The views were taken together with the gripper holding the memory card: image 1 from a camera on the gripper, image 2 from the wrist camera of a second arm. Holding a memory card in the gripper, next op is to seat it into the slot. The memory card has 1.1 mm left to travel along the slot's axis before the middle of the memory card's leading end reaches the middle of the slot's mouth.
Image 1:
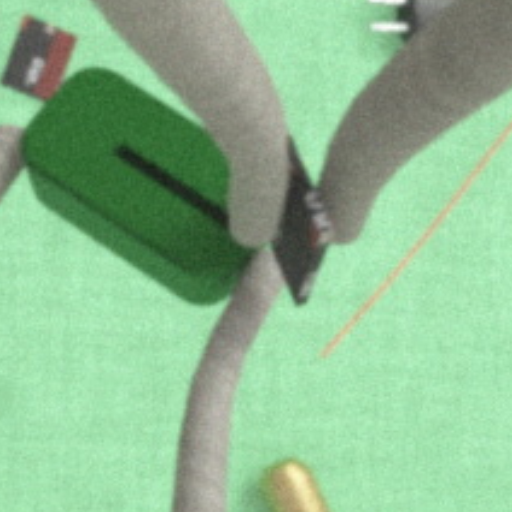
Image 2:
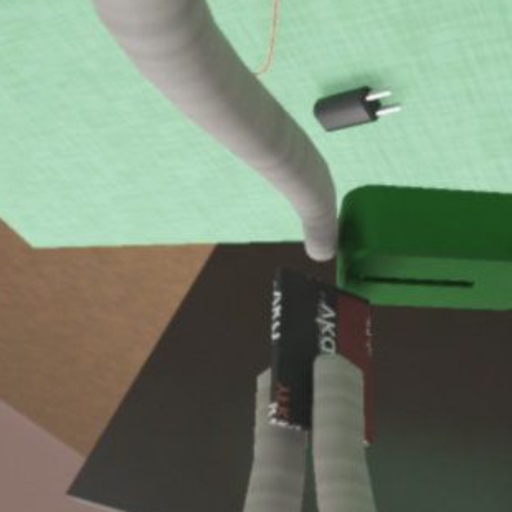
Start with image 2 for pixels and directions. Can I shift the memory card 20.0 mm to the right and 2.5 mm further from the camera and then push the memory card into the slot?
Not yet. Roll the memory card 34 degrees anticlockwise, as seen from its back end. Then make that move, and slide it straight in.
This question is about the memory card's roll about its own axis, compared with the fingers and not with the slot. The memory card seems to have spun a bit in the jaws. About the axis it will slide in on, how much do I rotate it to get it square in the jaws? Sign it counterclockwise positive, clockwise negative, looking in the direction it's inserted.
-20°
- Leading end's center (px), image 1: [274, 242]
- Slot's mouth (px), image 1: [173, 184]
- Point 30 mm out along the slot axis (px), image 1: [173, 98]
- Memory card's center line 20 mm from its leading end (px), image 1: [286, 193]
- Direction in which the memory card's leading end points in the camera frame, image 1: [-0.01, 0.31, 0.95]
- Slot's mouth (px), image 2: [418, 282]
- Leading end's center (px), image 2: [324, 284]
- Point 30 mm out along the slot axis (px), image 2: [427, 418]
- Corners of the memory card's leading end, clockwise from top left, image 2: [275, 268], [281, 264], [369, 298], [363, 302]
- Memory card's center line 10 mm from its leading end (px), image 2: [324, 327]
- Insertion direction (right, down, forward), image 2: [-0.02, -0.88, 0.47]
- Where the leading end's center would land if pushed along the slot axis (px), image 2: [324, 279]
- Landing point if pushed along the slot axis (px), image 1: [273, 245]
